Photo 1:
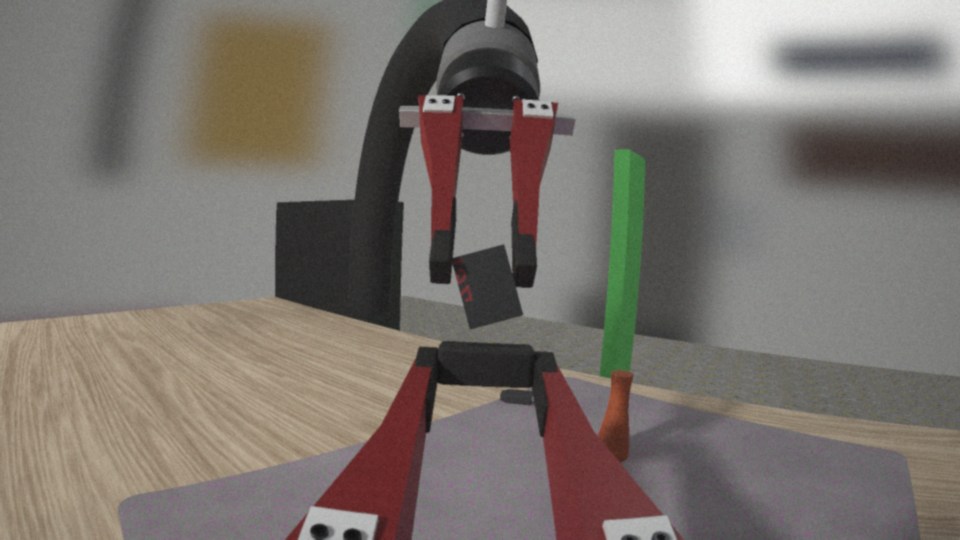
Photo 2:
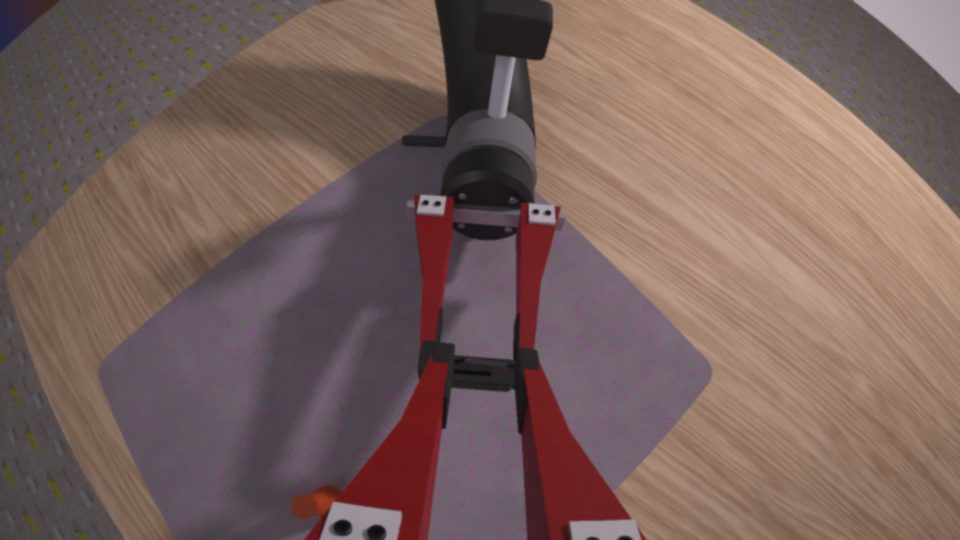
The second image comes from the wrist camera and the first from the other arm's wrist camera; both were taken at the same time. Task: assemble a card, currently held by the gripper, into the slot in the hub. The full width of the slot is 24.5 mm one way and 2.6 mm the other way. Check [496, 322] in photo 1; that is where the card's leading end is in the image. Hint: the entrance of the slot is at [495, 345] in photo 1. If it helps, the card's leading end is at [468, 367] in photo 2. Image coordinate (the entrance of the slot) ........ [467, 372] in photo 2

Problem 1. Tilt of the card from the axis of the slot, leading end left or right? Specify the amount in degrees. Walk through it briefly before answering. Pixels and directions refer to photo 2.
Leading end at [468, 367]
30 mm back along its center line: [489, 363]
If it were straight, that would be at [469, 350]
The difference has a component of 20.4 px right
At about 2.33 px/mm, that's 20.4 / 2.33 = 8.8 mm
Its back end leans asin(8.8 / 30) = 17° that way, so its leading end points left
Answer: 17° left
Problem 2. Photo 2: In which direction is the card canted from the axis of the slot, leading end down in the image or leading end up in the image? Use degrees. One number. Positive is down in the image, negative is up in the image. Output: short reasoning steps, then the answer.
Leading end at [468, 367]
30 mm back along its center line: [489, 363]
If it were straight, that would be at [469, 350]
The difference has a component of 11.8 px down in the image
At about 2.24 px/mm, that's 11.8 / 2.24 = 5.3 mm
Its back end leans asin(5.3 / 30) = 10° that way, so its leading end points up in the image
Answer: -10
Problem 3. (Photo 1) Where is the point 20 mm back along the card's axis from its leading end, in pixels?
[484, 277]
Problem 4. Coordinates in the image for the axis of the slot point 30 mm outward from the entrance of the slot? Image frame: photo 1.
[499, 277]
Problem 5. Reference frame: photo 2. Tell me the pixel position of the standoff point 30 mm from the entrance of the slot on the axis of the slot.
[469, 357]
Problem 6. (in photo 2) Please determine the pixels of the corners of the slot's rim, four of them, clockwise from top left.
[444, 367], [491, 371], [491, 376], [443, 372]
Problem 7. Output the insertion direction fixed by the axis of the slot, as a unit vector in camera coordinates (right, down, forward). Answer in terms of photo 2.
[-0.04, 0.43, 0.90]
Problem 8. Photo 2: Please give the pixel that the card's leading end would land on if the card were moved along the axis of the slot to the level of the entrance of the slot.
[467, 371]
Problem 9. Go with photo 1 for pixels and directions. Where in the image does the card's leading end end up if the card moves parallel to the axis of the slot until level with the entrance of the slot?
[495, 345]
